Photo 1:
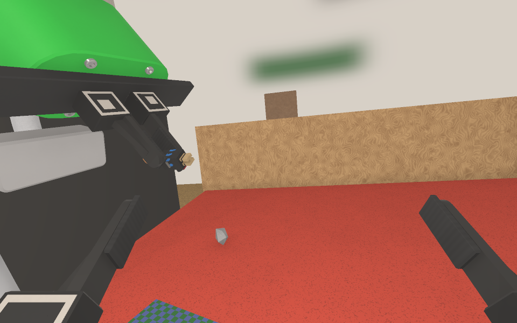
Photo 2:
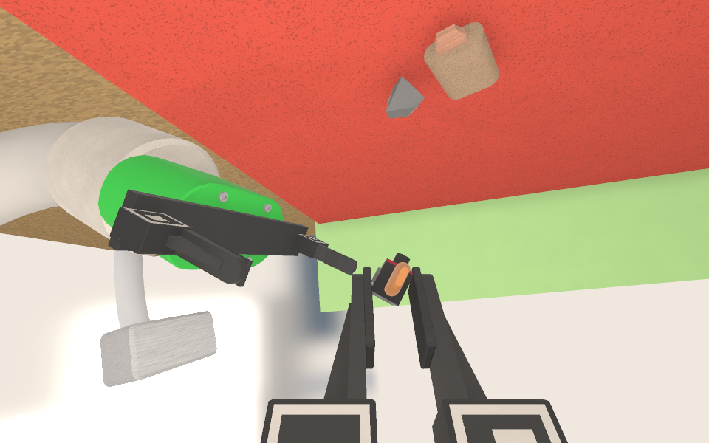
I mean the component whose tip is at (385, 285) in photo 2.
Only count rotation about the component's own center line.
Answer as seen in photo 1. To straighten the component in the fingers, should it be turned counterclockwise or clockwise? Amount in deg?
Clockwise, 29°
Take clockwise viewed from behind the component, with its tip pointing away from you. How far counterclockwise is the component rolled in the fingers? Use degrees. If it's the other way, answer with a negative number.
-29
